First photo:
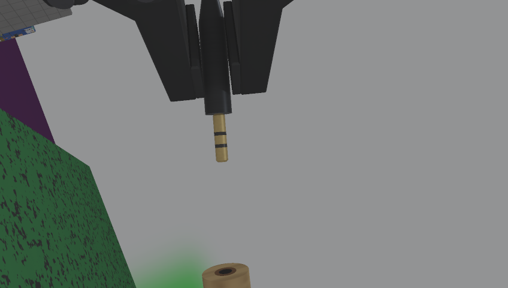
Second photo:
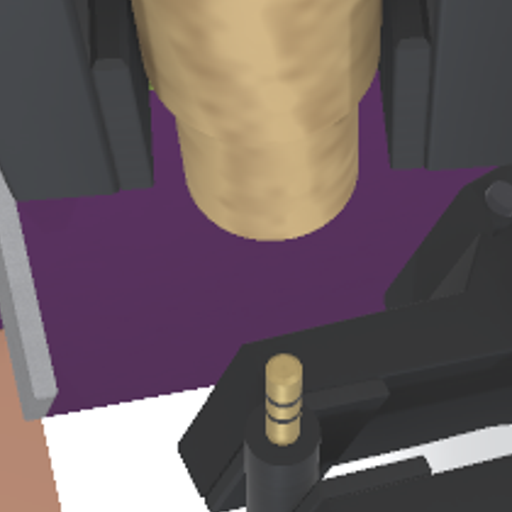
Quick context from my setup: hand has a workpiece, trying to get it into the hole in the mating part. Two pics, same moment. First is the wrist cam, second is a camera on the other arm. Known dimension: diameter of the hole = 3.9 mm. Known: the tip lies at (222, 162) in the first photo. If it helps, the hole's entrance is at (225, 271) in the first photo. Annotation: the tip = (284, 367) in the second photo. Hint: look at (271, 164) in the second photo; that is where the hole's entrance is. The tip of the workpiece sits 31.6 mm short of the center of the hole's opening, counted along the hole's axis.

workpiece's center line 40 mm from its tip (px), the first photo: (211, 24)
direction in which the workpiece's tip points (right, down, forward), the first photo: [0.08, 1.00, -0.01]
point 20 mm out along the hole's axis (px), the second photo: (281, 283)
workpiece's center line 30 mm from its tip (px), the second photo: (281, 495)
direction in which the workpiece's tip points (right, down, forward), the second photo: [0.09, -0.47, -0.88]
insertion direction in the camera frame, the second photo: [0.04, -0.42, -0.91]
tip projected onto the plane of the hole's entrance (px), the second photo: (268, 196)
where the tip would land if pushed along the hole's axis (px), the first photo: (233, 268)
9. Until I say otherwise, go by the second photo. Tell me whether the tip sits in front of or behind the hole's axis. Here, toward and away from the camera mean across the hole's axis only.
in front
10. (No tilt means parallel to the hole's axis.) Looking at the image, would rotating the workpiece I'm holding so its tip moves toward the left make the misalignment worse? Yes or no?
No
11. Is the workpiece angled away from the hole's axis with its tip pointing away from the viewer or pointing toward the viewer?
away
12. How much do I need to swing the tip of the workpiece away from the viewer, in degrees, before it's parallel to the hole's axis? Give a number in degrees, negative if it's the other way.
-3
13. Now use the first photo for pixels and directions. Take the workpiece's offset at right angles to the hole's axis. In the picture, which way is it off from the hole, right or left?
right
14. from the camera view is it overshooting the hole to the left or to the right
to the right
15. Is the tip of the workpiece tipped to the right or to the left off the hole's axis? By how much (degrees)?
left, 2 degrees
